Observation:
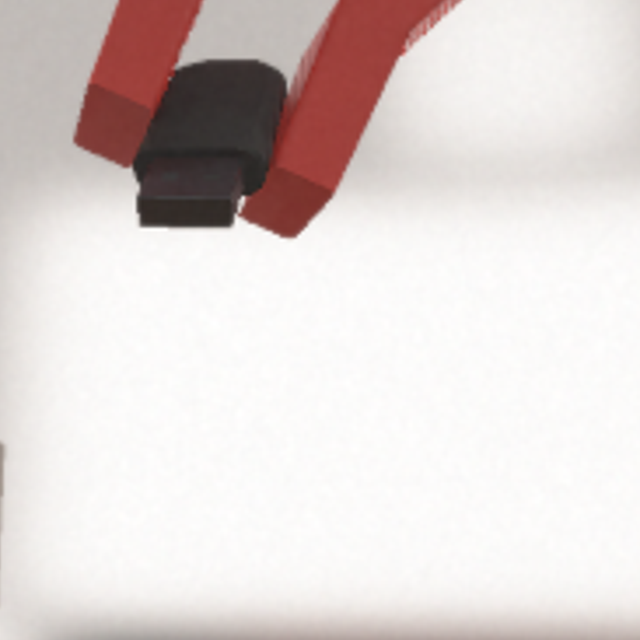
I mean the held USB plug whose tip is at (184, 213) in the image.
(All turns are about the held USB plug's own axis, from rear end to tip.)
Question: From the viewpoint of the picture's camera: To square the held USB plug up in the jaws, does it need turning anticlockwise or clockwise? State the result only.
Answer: clockwise
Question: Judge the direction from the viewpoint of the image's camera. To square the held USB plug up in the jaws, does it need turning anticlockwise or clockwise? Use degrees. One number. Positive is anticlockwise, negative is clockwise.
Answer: -25
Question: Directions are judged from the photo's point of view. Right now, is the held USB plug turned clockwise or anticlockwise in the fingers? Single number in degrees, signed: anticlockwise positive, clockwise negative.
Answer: +25
